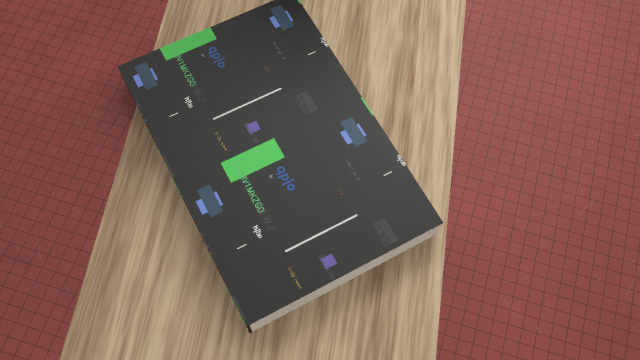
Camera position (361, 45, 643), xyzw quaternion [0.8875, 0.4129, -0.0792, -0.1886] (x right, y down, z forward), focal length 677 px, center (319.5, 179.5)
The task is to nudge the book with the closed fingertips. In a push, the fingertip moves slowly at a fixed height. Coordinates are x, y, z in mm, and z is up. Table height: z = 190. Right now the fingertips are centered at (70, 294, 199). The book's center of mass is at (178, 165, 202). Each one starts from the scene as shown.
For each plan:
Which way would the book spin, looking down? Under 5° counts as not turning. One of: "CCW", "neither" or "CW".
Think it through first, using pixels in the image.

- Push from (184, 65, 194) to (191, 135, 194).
Center of mass: (273, 148)
Path: (166, 242) to (253, 189)
Looking along the push, its line passes 16 mm right of the center of mass.
Pushing on the right turns it counterclockwise.
Answer: CCW

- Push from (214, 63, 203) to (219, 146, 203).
Center of mass: (273, 148)
Path: (188, 272) to (289, 203)
Looking along the push, its line passes 42 mm right of the center of mass.
Pushing on the right turns it counterclockwise.
Answer: CCW

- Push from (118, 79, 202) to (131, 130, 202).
Center of mass: (273, 148)
Path: (127, 159) to (196, 131)
Looking along the push, its line passes 36 mm left of the center of mass.
Pushing on the left turns it clockwise.
Answer: CW
